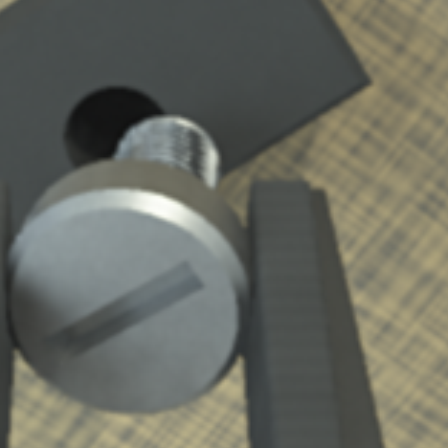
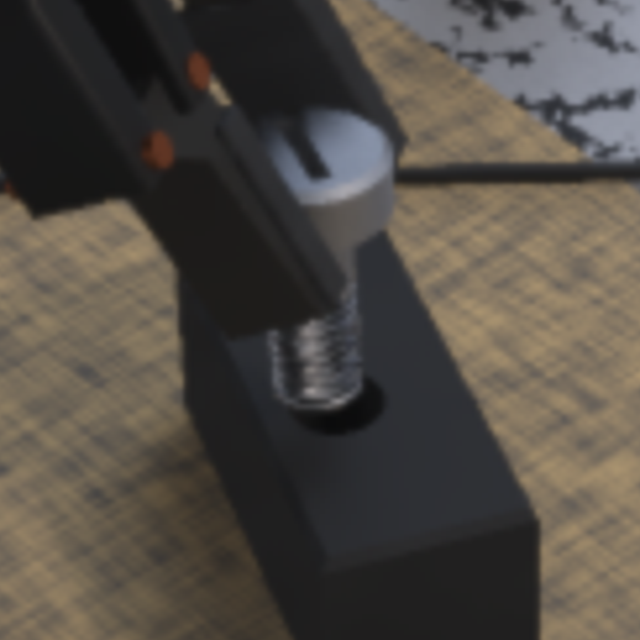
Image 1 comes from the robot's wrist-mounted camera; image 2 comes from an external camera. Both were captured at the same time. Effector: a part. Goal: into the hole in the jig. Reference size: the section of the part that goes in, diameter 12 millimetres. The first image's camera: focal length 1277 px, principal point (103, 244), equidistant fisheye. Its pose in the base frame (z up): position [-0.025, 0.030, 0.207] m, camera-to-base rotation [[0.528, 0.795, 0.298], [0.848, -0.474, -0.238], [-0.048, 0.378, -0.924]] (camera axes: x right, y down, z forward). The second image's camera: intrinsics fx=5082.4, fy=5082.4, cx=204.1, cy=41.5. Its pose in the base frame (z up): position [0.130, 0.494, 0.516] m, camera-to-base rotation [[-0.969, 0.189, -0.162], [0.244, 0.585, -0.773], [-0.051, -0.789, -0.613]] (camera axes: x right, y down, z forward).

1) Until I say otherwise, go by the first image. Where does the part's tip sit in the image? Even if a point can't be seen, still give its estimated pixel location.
(169, 163)

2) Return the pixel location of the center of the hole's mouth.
(117, 138)

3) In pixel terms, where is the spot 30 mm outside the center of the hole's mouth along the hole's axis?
(106, 229)

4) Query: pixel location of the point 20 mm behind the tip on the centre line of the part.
(147, 235)

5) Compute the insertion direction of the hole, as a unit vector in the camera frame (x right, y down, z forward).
[0.05, -0.38, 0.92]

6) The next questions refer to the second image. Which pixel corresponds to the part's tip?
(317, 386)

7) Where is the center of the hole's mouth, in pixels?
(336, 402)

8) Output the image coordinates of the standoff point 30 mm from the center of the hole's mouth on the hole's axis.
(328, 230)

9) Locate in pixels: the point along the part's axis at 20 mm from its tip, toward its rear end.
(310, 260)

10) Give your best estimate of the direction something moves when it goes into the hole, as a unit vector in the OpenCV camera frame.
[0.05, 0.79, 0.61]

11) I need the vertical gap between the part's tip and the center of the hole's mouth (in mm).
8.1 mm

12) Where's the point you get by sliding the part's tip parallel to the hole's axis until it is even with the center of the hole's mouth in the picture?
(319, 431)

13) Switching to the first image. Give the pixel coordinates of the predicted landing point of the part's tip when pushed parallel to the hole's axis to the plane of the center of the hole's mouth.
(169, 142)

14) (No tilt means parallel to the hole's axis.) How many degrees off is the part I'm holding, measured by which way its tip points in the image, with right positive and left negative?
6°

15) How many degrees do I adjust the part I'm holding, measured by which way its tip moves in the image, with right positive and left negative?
-6°

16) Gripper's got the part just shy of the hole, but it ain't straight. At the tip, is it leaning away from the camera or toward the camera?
Toward

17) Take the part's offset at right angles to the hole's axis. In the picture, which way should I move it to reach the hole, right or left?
left
